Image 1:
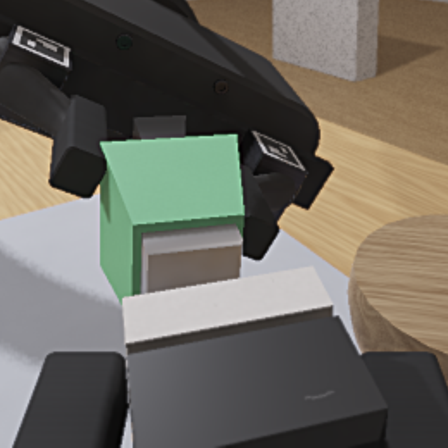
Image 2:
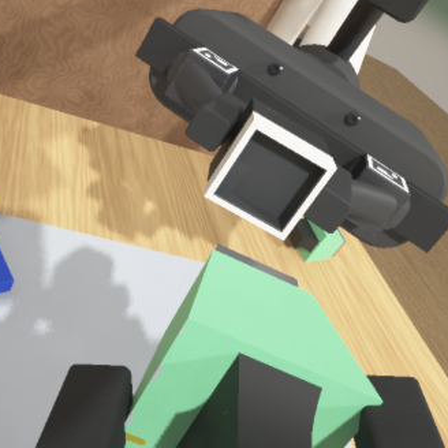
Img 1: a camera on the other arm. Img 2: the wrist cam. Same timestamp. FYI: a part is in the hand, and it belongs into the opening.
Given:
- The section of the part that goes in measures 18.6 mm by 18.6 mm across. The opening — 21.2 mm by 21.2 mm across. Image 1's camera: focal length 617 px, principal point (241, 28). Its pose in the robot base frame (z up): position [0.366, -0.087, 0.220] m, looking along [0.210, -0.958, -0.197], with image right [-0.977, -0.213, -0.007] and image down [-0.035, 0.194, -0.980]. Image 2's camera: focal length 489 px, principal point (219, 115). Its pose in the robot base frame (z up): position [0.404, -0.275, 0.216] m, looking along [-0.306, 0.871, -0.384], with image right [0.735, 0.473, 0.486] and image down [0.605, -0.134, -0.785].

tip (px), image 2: (237, 291)

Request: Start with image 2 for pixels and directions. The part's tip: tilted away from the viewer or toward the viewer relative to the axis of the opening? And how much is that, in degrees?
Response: toward, 1.6°

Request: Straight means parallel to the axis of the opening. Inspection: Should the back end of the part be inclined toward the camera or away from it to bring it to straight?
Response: The back end should be inclined 1.6° toward the camera.
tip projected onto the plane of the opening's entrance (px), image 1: (228, 434)
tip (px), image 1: (193, 290)
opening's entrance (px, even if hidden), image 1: (221, 358)

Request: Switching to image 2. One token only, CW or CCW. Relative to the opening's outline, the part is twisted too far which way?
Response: CCW

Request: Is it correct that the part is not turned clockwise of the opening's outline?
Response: Yes
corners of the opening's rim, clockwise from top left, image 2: (256, 130), (325, 170), (281, 231), (215, 193)
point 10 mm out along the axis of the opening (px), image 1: (208, 306)
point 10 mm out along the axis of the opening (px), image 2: (271, 200)

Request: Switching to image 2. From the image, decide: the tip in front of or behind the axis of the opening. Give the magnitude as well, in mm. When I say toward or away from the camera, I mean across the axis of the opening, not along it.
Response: behind, 11.1 mm

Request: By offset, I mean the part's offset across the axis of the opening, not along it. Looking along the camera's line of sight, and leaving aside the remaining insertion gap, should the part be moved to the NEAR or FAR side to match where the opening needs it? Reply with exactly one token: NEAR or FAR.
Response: NEAR
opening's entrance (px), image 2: (269, 182)
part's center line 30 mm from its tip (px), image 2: (236, 419)

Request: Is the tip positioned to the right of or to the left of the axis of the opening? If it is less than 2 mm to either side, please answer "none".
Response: left

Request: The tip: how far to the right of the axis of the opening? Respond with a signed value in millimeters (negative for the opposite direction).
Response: -8.4

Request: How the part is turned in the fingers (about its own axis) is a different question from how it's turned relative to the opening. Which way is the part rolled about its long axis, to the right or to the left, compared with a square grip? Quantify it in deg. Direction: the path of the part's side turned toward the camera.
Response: right, 26.9°
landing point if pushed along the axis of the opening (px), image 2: (239, 220)

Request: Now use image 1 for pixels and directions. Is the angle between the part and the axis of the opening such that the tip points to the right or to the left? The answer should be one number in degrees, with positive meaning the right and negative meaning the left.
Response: 1.5

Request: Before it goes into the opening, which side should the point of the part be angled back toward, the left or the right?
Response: It should be angled back toward the left.
